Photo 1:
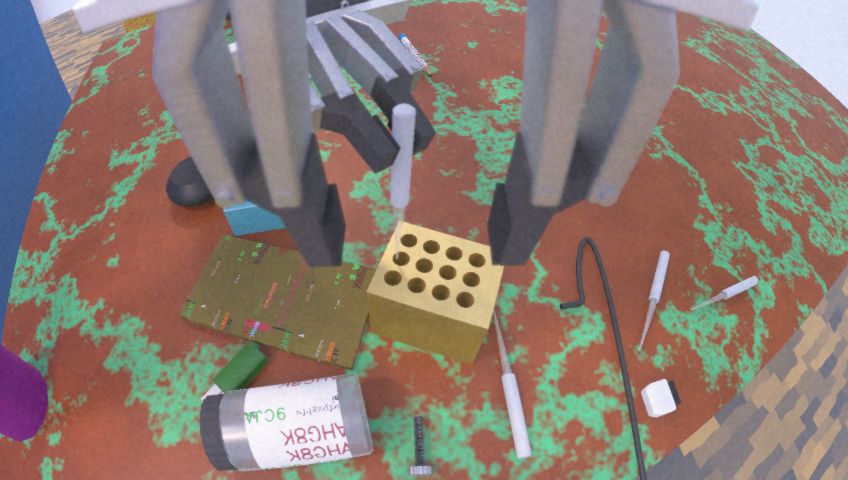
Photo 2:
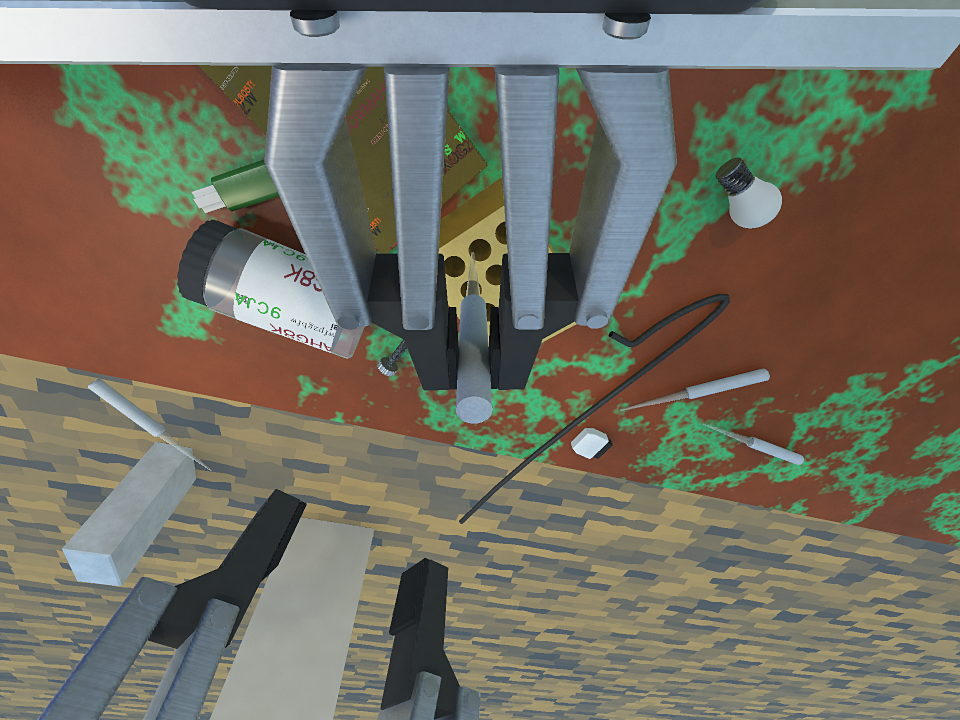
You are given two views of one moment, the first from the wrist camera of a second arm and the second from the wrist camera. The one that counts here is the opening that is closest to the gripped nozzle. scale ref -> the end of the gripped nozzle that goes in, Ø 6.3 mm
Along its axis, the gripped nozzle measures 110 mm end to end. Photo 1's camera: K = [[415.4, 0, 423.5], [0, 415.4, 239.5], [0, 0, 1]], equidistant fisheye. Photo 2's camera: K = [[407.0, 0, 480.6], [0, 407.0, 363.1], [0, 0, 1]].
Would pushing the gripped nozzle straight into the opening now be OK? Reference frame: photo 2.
Not yet. Move the gripped nozzle 3.4 mm right. Then slide it straight in.
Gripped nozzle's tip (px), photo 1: x=397, y=258
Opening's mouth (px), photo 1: x=401, y=258
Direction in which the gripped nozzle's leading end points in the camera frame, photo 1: [-0.08, 0.59, 0.80]
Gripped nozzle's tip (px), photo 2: x=472, y=253
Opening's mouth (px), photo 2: x=480, y=250
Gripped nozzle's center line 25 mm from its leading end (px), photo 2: x=473, y=275
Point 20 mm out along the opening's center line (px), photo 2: x=480, y=265
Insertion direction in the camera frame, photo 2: [-0.02, -0.57, 0.82]
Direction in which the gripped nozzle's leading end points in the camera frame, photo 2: [-0.02, -0.59, 0.81]
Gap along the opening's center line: 3.3 mm
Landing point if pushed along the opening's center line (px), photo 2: x=472, y=250
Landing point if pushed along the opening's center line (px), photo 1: x=396, y=261
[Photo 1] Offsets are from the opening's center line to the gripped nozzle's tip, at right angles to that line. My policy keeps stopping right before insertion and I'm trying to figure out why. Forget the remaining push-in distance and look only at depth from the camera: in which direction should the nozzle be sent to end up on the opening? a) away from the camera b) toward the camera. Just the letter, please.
a
